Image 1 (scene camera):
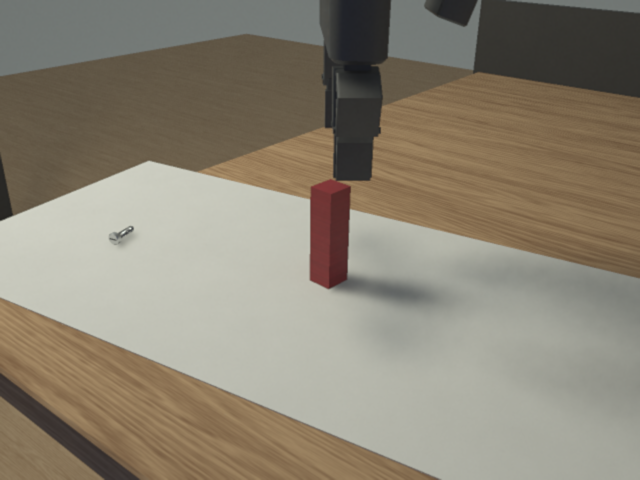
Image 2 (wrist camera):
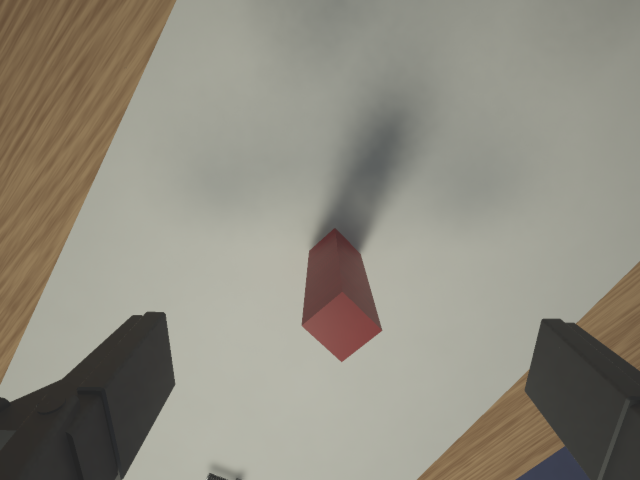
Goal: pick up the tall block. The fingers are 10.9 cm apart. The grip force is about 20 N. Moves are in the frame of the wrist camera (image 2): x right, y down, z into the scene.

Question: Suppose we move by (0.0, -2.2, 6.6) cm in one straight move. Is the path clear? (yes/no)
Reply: yes

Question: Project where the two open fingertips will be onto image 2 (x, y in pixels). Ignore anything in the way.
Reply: (228, 262) and (452, 265)

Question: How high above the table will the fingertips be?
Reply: 4.4 cm

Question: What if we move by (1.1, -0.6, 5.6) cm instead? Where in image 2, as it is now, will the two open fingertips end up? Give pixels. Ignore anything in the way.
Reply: (245, 299) and (483, 303)

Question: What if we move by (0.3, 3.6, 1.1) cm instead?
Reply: (193, 446) and (521, 452)

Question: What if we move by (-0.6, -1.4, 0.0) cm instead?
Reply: (150, 303) and (510, 309)

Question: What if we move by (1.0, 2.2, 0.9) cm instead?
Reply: (213, 408) and (546, 414)
